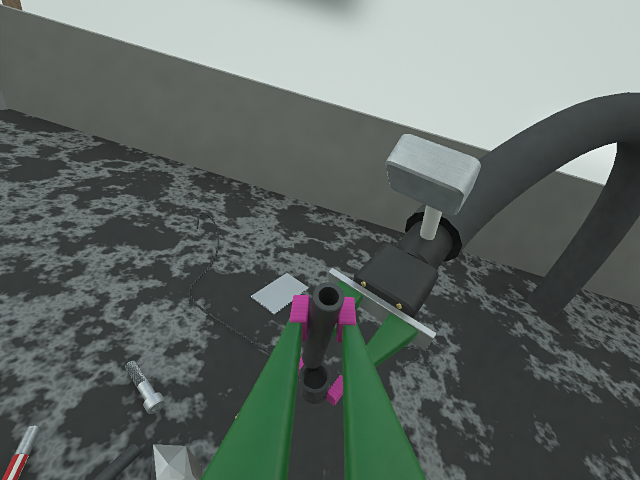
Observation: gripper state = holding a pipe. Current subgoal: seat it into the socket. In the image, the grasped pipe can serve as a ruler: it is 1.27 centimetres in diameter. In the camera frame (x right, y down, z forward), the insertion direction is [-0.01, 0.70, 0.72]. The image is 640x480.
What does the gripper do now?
Swing the pipe's tail end 5° left and 7° to the far side, pivoting on its leading end. Shift the pipe 1.6 mm right. Then slide it straight in.
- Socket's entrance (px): (315, 375)
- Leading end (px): (312, 357)
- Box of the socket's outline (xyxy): [302, 363, 327, 388]
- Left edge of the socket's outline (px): (302, 375)
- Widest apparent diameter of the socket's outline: 25 px
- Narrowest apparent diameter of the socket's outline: 24 px
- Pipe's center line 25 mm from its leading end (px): (316, 344)
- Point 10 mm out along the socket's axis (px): (315, 369)
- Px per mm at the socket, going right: 1.5
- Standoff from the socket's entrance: 26.8 mm
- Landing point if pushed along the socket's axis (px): (312, 374)
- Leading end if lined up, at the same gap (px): (315, 358)
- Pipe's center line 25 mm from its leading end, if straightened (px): (312, 338)
